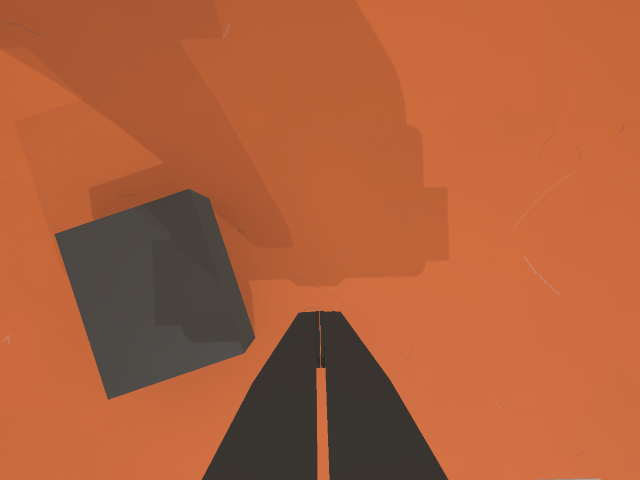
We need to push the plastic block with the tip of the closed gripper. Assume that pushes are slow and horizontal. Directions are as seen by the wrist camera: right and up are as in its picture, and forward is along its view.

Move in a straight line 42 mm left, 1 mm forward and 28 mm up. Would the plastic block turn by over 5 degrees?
Yes.

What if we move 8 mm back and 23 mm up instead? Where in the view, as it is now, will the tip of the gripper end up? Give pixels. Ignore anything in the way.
(319, 244)

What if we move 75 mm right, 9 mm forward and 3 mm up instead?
(540, 301)

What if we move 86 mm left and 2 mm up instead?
(52, 311)
